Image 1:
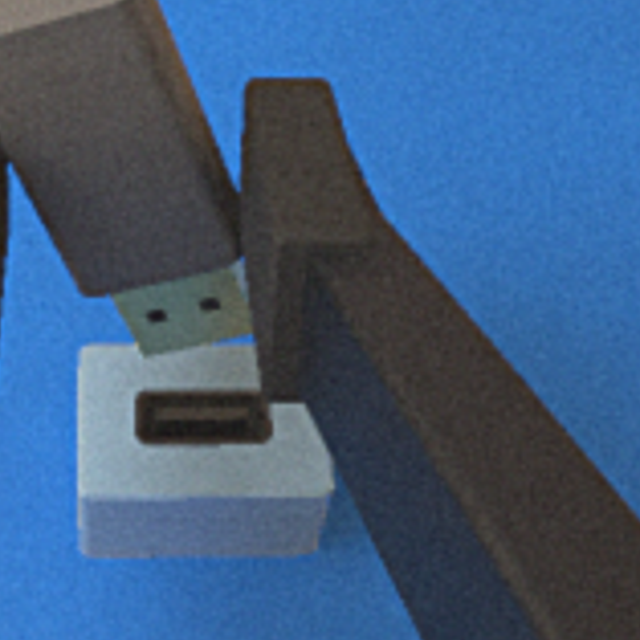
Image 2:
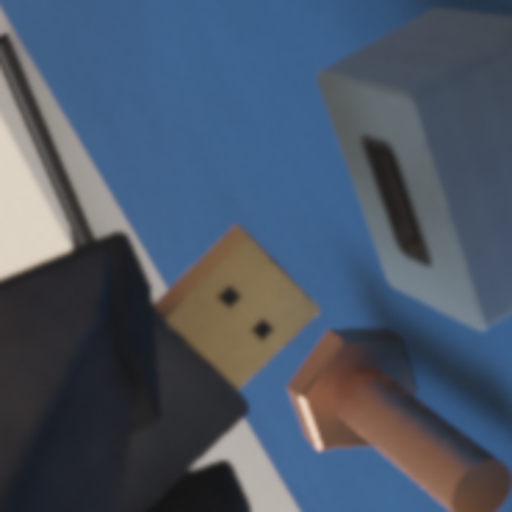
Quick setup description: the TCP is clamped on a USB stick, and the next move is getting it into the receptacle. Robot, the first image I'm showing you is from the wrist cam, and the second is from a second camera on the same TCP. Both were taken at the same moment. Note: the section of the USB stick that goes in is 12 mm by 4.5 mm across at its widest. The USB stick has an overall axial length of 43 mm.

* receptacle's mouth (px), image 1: (203, 417)
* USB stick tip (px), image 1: (200, 330)
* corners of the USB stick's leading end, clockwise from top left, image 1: (143, 326), (258, 300), (260, 334), (142, 360)
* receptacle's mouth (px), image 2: (396, 201)
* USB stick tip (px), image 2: (280, 266)
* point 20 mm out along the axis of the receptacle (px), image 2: (227, 297)
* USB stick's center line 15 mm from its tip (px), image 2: (174, 368)
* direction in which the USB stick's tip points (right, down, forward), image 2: [0.71, -0.69, -0.16]
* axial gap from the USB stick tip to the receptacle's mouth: 13.1 mm
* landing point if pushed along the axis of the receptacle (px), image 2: (388, 204)
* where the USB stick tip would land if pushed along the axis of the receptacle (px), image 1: (194, 399)
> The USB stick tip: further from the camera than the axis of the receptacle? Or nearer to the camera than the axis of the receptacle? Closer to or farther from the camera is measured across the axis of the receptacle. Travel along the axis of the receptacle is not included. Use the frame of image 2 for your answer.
further
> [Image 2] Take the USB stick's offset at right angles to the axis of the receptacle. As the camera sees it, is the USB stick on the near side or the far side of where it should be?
the far side
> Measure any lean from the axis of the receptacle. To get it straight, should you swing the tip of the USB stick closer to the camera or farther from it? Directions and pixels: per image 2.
farther
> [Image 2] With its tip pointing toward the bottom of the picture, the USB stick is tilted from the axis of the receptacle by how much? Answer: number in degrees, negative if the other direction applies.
-15
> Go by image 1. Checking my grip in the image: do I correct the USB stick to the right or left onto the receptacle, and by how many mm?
Right, 1.2 mm
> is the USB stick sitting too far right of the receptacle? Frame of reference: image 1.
no
